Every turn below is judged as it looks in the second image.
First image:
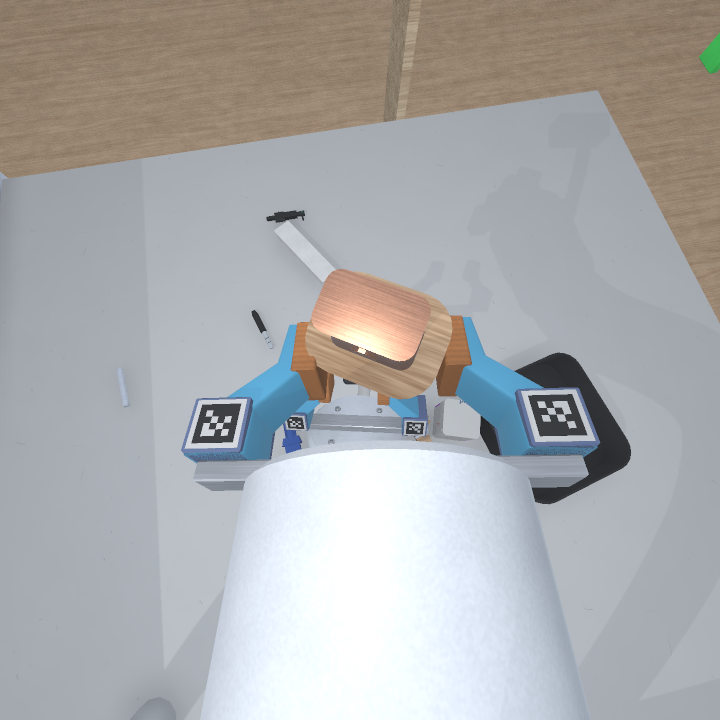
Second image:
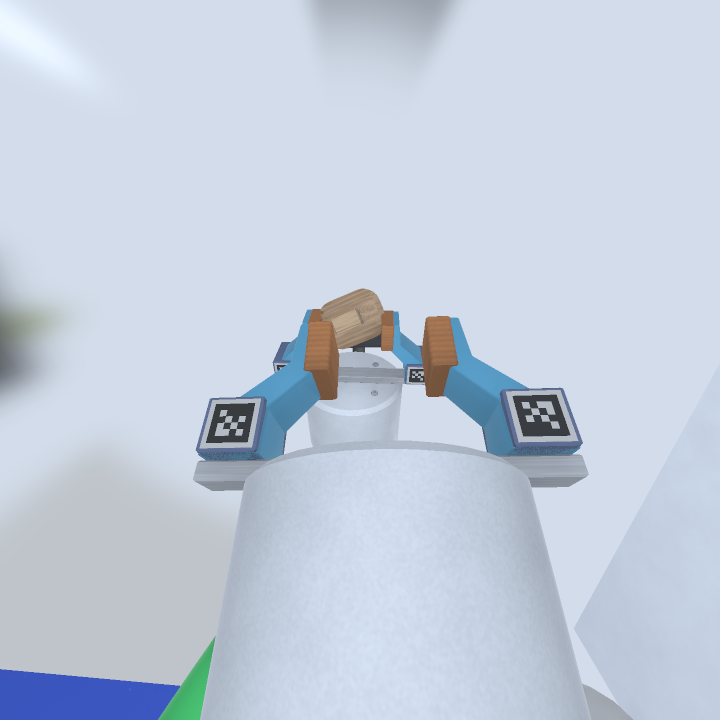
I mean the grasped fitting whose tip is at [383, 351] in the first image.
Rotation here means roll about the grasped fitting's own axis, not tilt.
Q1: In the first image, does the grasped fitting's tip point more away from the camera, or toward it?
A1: away
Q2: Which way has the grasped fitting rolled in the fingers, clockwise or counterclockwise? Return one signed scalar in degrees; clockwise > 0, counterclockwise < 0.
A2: -24
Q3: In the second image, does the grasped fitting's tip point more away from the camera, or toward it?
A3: toward
